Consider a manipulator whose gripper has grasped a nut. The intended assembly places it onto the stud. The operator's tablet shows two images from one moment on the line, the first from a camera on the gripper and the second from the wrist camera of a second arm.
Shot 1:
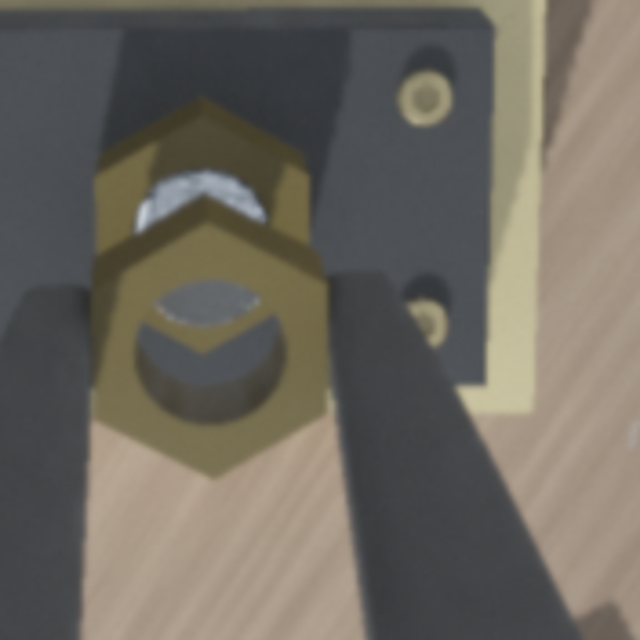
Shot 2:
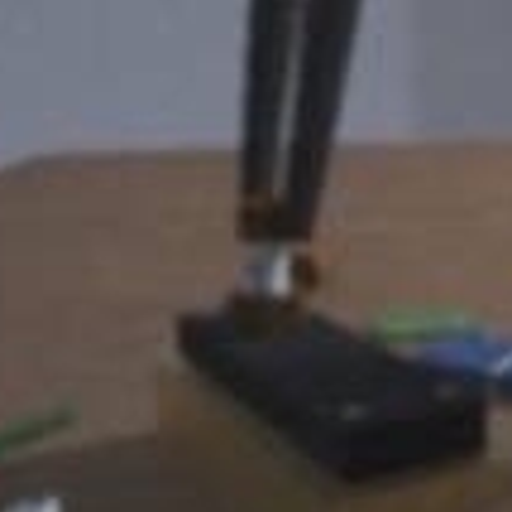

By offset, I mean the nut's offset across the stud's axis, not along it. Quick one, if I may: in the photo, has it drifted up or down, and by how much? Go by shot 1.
Down, 3.1 mm
